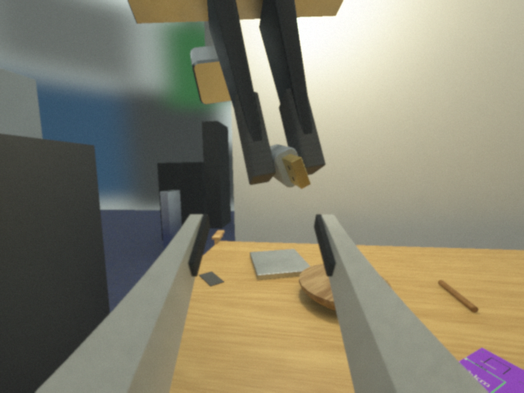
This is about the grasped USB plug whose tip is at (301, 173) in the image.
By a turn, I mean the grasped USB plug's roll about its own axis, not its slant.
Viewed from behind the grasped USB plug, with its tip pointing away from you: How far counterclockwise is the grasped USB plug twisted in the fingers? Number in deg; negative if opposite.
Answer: -17.1

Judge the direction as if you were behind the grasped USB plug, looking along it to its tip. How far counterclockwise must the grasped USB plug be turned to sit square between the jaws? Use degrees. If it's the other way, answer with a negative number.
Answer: 17.1

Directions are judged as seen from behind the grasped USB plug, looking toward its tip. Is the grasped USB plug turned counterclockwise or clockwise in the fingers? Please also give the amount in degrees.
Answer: 17.1 degrees clockwise

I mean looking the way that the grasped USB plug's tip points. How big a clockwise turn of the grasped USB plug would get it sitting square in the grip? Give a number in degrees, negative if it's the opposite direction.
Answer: -17.1
